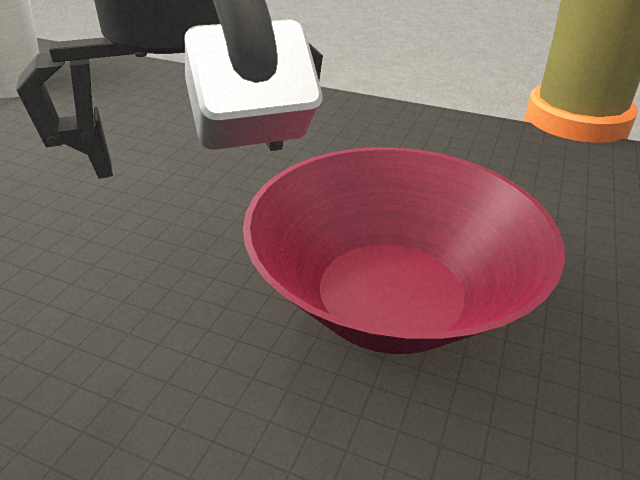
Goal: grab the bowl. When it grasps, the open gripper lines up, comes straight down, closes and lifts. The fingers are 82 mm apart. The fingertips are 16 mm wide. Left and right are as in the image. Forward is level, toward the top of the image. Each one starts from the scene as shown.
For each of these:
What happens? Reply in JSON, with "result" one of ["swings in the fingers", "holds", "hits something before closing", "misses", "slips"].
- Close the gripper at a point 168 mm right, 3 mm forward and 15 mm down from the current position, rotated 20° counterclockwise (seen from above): {"result": "misses"}
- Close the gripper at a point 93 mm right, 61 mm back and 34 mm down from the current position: {"result": "hits something before closing"}
